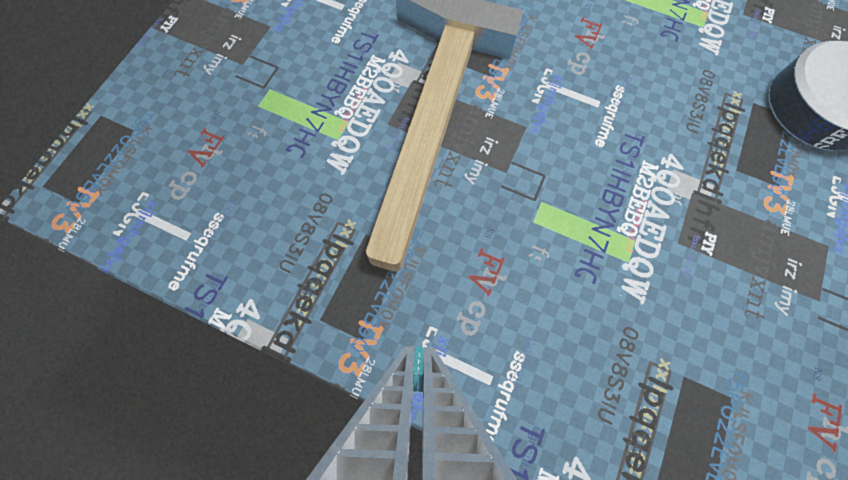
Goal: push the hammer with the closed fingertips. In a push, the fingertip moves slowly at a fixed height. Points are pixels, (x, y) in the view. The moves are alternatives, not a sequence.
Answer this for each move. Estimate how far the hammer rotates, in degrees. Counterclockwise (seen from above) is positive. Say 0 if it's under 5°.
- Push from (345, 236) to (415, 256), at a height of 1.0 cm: 11
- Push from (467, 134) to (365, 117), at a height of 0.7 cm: -33
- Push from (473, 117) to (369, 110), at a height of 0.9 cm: -34
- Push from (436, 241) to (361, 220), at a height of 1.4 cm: -12
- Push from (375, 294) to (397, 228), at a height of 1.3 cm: 0
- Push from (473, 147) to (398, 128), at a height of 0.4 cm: -21
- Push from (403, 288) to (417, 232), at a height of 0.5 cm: 0
